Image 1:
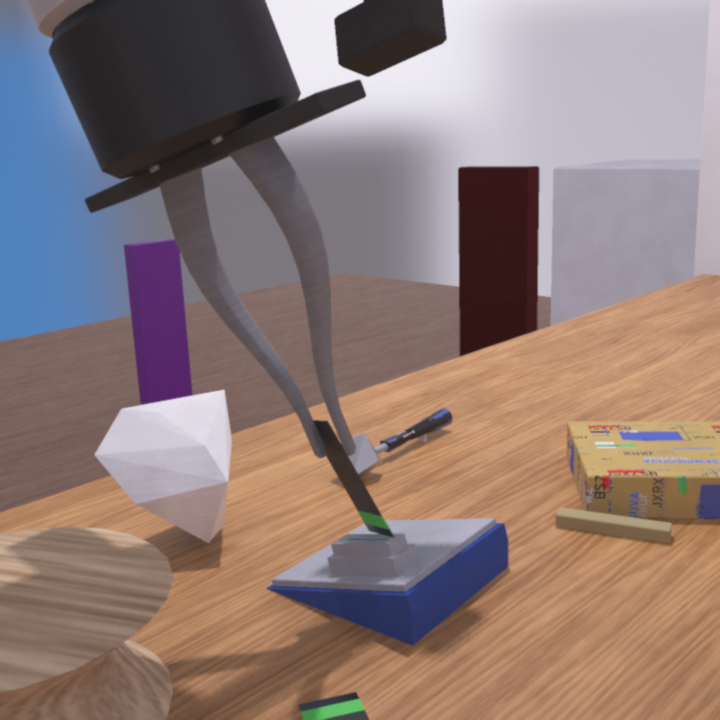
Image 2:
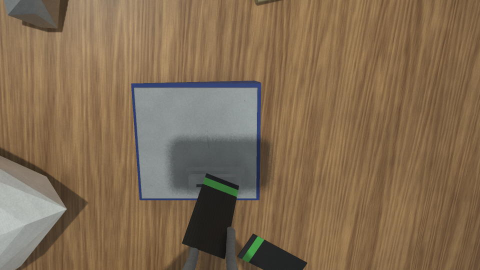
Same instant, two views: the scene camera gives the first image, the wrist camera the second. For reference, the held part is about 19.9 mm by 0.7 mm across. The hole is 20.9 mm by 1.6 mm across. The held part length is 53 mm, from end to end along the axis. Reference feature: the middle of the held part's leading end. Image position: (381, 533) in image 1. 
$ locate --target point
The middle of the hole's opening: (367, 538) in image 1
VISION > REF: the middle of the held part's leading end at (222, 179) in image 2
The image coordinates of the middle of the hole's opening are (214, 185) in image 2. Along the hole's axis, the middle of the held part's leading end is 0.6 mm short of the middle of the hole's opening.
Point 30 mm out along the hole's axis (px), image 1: (348, 466)
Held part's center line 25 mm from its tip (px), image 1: (351, 481)
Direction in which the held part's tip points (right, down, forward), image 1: [0.47, 0.86, 0.20]
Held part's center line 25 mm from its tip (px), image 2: (214, 208)
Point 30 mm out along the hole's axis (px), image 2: (210, 209)
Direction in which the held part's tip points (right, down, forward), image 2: [0.11, -0.47, 0.87]
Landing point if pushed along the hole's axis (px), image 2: (222, 179)
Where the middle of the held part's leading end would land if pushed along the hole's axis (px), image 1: (381, 535)
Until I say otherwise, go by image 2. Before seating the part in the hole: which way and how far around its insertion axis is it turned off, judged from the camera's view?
clockwise 22°
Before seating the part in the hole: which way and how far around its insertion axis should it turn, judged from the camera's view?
counterclockwise 22°
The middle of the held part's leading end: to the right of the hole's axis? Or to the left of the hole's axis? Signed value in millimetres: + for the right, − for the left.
3.8
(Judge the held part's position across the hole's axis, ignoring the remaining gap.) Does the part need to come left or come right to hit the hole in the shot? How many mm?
Left, 3.8 mm
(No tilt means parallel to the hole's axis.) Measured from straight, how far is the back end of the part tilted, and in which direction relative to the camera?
16°, away from the camera
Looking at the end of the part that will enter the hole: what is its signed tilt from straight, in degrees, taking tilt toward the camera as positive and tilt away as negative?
16°
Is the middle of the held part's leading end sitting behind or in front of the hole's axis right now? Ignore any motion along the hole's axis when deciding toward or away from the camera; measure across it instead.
In front
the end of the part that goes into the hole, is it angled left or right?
right
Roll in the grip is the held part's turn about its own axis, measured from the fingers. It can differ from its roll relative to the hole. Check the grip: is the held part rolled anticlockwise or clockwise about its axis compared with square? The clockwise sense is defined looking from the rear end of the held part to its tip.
Clockwise
